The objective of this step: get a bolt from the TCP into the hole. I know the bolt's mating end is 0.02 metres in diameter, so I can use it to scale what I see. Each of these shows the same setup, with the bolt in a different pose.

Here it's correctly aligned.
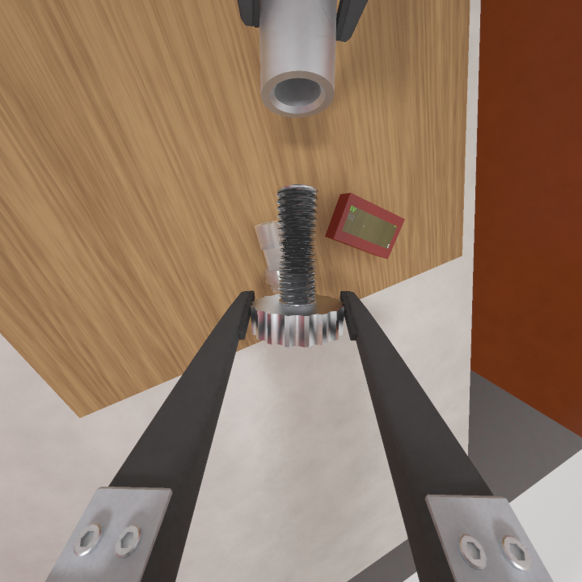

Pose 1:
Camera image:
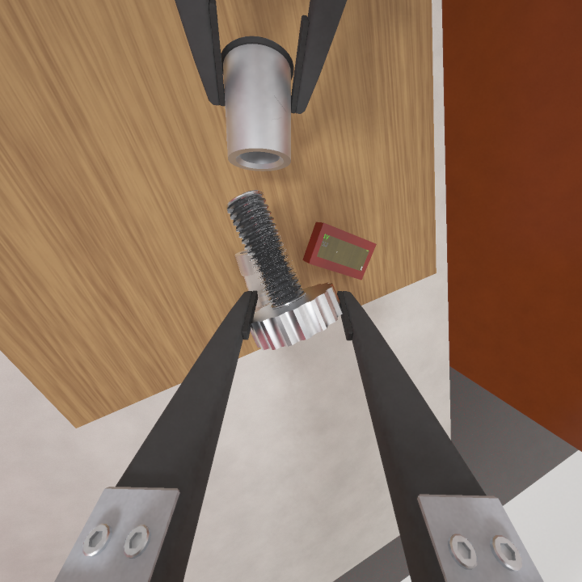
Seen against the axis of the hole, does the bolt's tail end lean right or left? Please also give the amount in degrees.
22° right

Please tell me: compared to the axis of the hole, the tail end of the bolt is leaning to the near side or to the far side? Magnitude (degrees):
7° to the near side
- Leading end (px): (243, 199)
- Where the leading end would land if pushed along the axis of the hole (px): (242, 152)
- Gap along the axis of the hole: 20.6 mm

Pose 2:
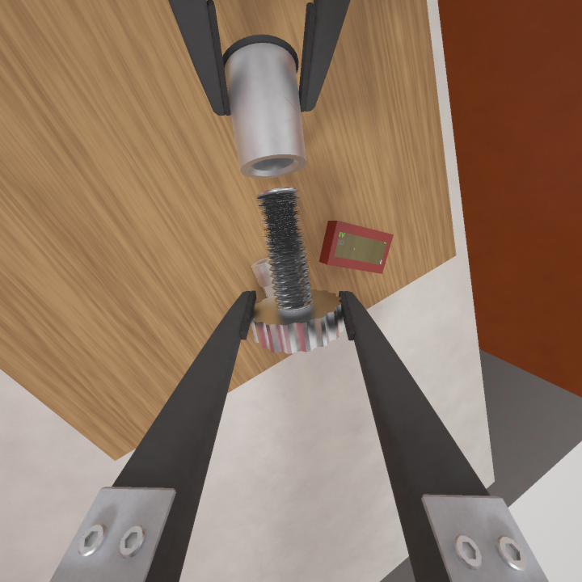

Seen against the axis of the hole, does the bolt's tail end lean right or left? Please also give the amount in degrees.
1° right

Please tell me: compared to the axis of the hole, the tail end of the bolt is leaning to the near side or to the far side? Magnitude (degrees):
6° to the far side
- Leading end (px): (276, 191)
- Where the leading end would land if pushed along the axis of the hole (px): (272, 160)
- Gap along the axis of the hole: 12.9 mm

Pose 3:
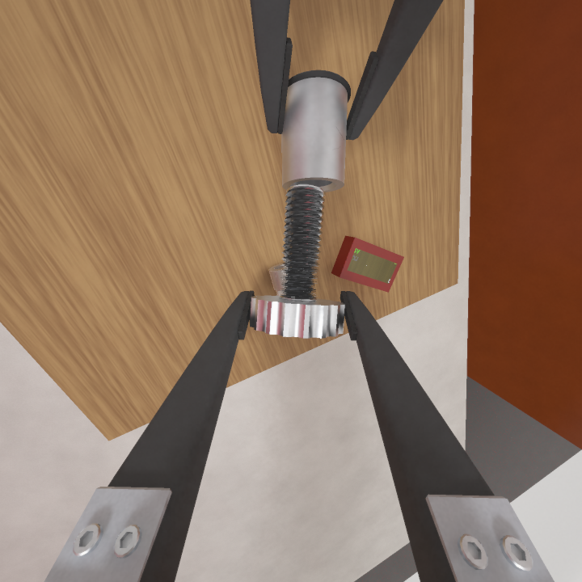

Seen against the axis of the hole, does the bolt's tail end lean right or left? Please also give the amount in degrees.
4° left

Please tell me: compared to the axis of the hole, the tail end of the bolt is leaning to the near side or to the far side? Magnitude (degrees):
9° to the near side
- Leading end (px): (305, 191)
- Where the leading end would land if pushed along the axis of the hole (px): (305, 183)
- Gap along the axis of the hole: 3.6 mm

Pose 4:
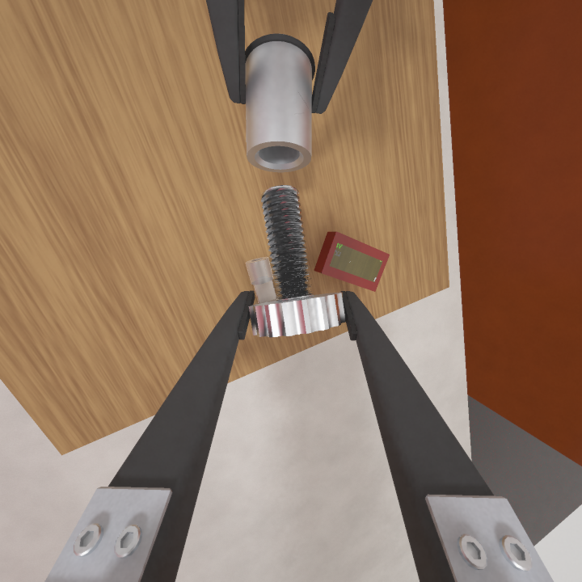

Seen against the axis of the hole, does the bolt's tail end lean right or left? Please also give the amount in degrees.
8° right

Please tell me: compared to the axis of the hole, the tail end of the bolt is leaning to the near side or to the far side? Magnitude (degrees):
6° to the near side
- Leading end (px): (279, 193)
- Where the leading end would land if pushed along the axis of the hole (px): (279, 160)
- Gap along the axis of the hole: 16.0 mm
